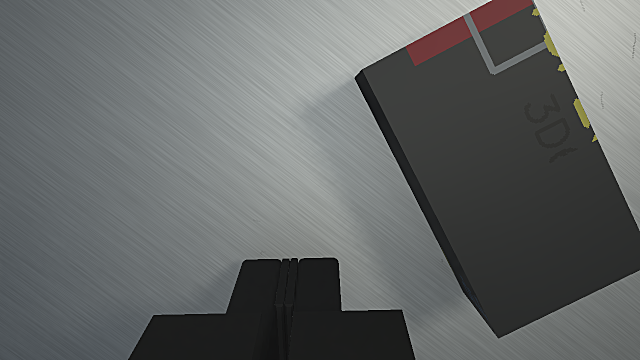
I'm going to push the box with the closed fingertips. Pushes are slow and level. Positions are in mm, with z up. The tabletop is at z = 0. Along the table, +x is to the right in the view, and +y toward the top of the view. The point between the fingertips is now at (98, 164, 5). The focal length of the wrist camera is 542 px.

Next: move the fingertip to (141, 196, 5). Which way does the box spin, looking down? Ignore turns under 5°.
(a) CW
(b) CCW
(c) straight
c

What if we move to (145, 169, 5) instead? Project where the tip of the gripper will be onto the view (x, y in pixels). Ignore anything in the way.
(473, 268)

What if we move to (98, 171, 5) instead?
(291, 259)
